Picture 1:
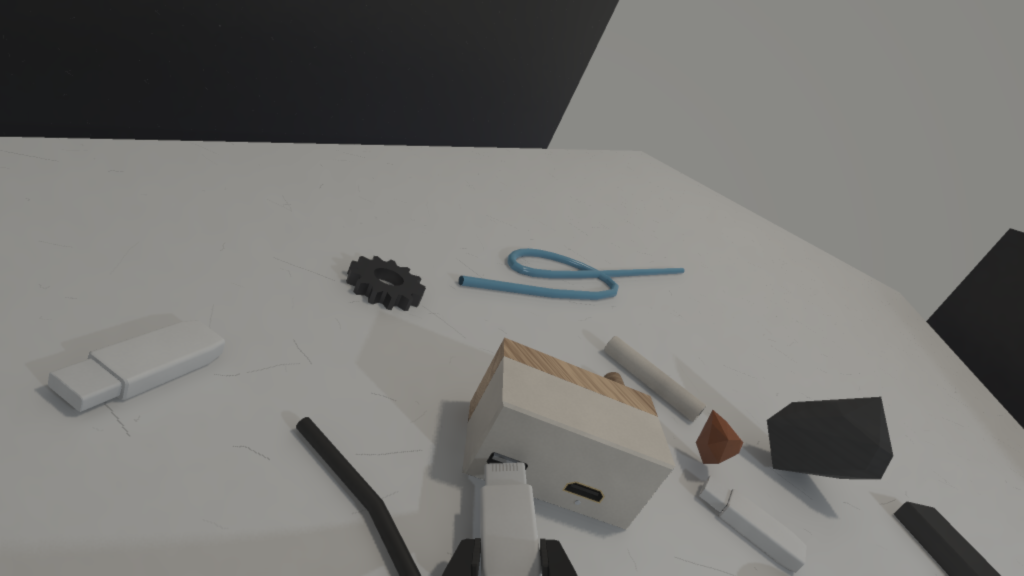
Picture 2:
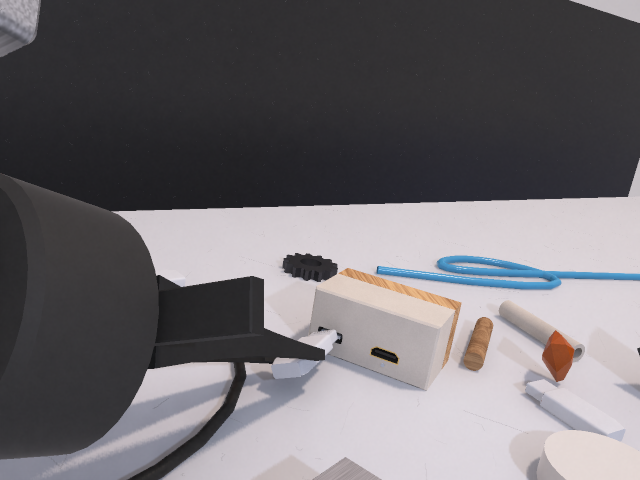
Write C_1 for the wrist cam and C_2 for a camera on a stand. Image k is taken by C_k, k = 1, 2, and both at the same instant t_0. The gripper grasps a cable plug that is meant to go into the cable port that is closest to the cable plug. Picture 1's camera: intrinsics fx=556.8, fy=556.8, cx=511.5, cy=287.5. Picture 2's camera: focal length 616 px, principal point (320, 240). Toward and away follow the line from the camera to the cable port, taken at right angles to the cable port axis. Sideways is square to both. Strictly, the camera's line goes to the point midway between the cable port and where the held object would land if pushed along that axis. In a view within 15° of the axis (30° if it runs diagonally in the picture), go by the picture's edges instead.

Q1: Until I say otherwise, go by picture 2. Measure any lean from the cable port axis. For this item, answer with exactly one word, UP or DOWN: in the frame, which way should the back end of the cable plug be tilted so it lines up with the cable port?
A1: UP
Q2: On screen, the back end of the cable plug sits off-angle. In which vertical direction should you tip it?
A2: Up
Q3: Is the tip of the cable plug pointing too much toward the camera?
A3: No
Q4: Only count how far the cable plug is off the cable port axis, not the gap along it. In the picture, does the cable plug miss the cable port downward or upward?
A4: It misses upward in the picture.
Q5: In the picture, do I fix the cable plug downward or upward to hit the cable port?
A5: Fix it downward in the picture.
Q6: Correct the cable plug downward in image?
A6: Yes
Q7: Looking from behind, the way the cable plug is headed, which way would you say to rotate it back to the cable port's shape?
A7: Clockwise.
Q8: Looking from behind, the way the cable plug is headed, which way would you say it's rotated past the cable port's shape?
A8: Counterclockwise.
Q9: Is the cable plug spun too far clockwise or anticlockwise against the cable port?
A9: anticlockwise
